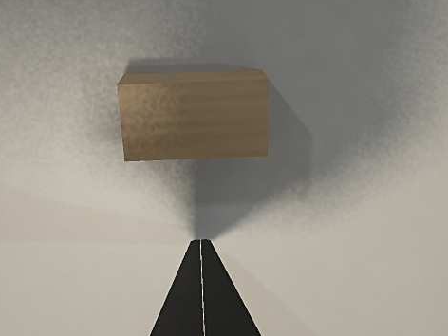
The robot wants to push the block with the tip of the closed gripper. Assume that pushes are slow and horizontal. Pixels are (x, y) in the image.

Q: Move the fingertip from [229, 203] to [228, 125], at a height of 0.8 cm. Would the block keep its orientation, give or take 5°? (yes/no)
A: no
